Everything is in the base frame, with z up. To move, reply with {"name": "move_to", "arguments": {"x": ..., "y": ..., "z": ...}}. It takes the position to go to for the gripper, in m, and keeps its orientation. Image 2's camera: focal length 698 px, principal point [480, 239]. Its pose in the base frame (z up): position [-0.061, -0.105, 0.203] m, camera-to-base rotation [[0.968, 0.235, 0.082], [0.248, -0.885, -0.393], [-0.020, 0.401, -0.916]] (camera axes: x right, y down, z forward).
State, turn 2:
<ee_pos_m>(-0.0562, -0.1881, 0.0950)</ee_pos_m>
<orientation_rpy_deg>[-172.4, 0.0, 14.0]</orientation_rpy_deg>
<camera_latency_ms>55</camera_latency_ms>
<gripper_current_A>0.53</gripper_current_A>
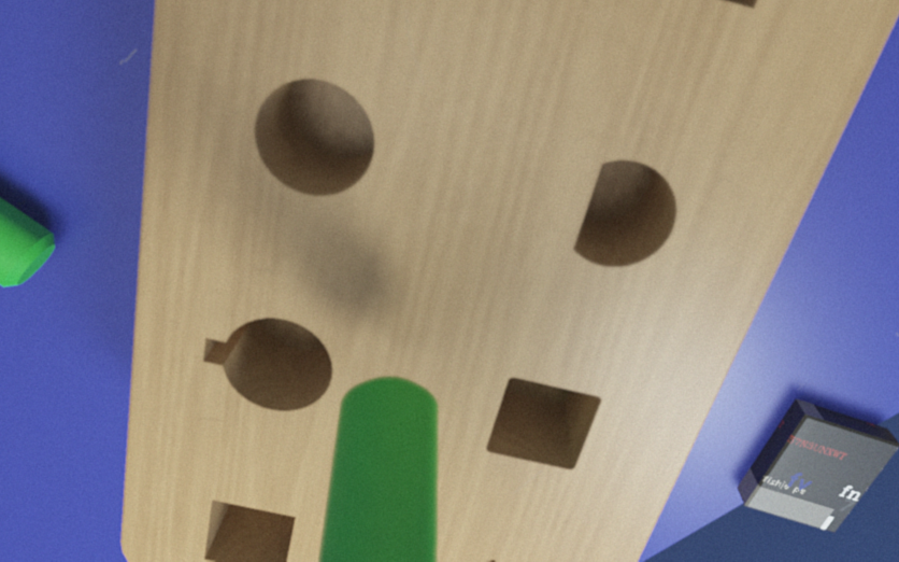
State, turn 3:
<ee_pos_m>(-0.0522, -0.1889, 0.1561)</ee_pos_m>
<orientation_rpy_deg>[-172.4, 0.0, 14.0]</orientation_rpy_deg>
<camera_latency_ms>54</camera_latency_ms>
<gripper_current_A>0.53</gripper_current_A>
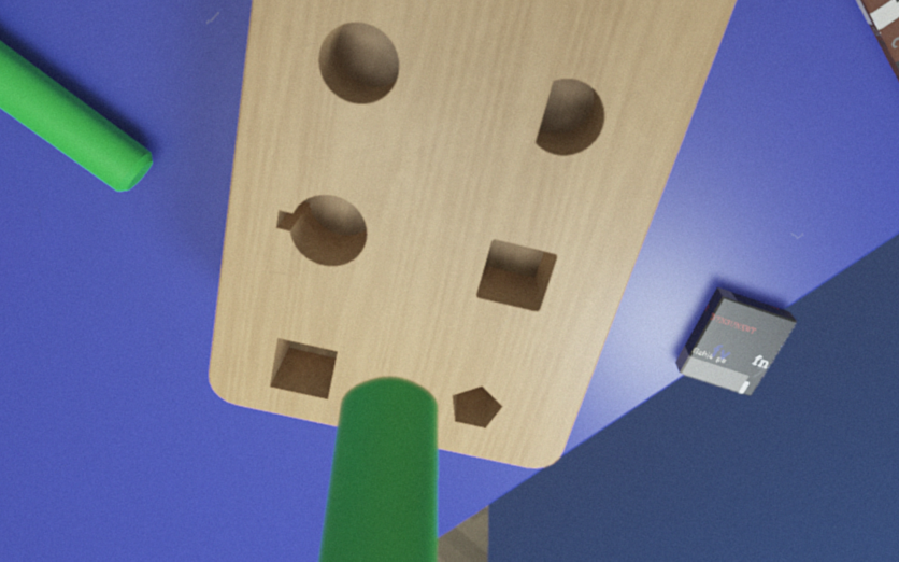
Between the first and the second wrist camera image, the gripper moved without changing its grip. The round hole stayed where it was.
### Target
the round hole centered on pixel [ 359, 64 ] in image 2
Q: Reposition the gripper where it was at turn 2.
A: {"name": "move_to", "arguments": {"x": -0.0562, "y": -0.1881, "z": 0.0950}}
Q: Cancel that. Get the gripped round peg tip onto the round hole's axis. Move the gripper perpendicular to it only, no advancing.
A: {"name": "move_to", "arguments": {"x": -0.0782, "y": -0.1530, "z": 0.1561}}
